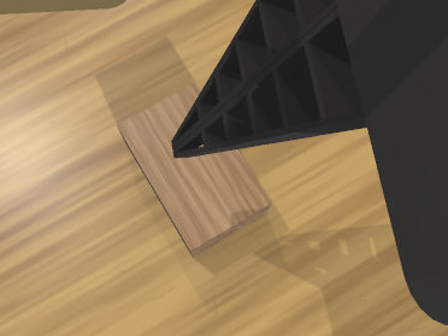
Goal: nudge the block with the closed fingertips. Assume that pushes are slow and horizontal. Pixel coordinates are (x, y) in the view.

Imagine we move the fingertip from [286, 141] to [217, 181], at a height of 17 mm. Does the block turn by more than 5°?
Yes.
